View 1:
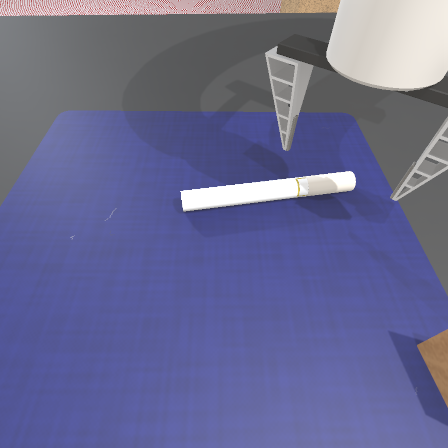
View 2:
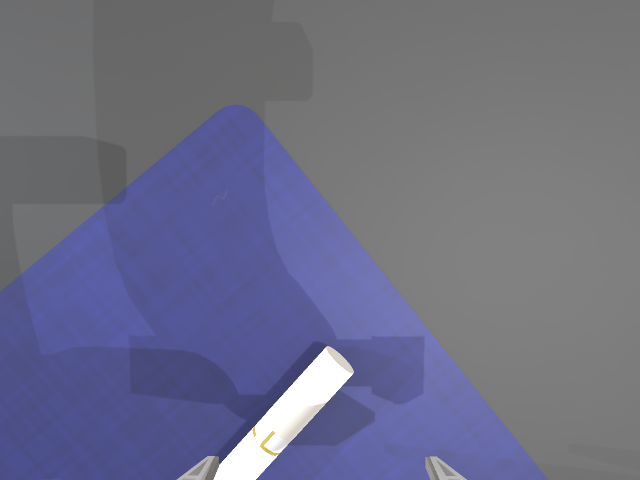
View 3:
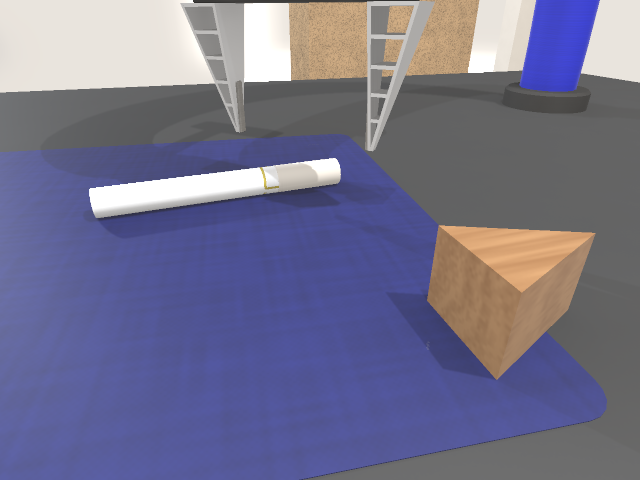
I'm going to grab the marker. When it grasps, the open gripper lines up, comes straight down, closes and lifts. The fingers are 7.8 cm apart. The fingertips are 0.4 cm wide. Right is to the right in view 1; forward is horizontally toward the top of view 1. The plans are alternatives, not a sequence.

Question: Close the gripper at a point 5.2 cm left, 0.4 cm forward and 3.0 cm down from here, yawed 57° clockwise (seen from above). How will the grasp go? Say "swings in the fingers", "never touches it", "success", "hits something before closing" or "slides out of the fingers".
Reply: success

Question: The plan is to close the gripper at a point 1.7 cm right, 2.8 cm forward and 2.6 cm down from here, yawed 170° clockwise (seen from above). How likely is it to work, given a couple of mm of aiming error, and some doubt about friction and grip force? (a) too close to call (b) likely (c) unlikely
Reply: c

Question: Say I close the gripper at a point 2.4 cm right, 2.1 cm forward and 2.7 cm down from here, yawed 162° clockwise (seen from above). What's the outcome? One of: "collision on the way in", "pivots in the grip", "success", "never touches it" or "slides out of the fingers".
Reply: slides out of the fingers

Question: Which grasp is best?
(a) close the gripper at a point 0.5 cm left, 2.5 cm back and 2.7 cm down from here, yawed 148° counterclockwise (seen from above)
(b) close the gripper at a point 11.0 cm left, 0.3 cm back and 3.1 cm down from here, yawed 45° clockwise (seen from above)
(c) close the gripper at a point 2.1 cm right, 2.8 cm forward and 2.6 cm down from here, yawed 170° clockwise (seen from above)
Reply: (b)

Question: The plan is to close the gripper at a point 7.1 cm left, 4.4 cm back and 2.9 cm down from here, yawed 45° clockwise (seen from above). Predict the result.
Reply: A finger hits the marker on the way in.
